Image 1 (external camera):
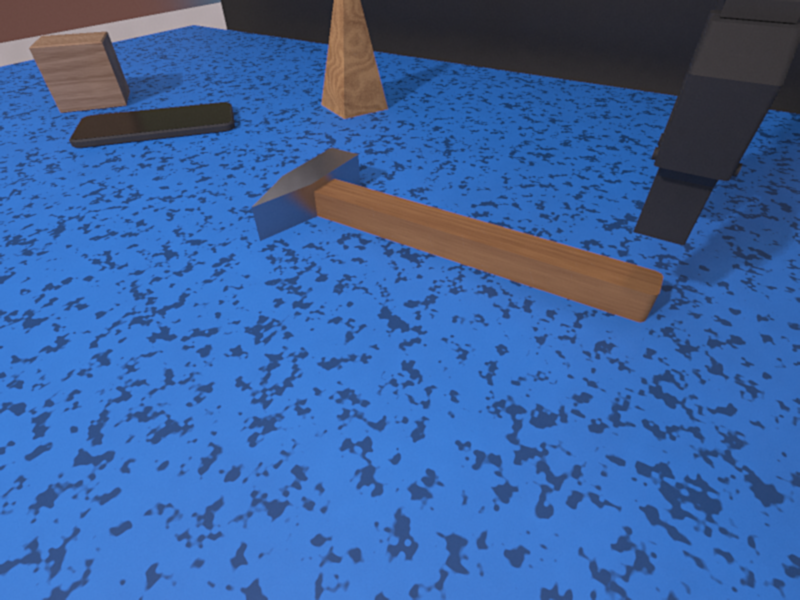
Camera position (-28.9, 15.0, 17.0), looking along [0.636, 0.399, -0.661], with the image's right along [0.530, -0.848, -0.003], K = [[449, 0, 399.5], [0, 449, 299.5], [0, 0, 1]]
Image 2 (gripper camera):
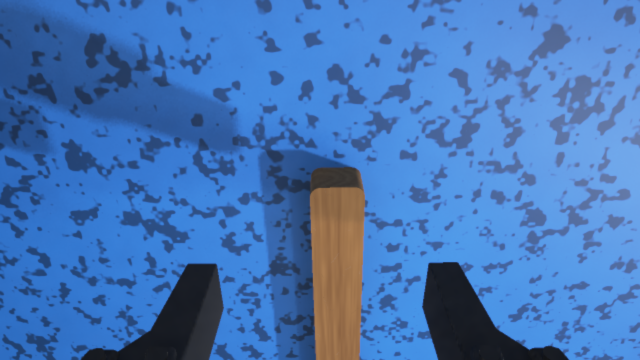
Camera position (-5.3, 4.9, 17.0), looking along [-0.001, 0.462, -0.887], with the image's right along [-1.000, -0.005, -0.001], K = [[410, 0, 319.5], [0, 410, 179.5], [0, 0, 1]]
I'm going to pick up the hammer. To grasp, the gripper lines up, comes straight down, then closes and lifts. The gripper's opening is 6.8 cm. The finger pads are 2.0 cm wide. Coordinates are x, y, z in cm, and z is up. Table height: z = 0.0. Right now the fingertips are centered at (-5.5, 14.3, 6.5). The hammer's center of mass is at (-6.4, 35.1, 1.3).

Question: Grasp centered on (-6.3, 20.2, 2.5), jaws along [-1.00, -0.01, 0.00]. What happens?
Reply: The fingers miss it, and close on air.
